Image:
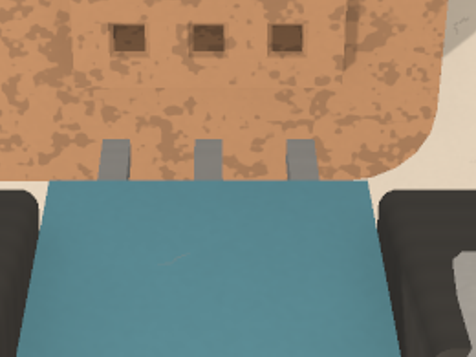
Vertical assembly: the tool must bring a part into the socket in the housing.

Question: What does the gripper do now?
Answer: It's lined up and straight, so slide it straight in.
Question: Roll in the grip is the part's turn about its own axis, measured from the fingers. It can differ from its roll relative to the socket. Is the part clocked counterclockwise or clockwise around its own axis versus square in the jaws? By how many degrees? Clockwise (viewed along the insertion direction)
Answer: 0°
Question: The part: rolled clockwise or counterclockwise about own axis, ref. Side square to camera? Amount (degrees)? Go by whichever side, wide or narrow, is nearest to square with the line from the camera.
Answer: 0°
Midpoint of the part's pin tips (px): (208, 150)
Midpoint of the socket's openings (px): (208, 40)
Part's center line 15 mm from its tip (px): (208, 270)
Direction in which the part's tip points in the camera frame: [0.00, -0.43, 0.90]
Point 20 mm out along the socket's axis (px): (208, 163)
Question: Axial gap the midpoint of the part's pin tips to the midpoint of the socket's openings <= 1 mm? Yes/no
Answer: No
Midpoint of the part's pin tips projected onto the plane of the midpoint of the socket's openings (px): (208, 40)
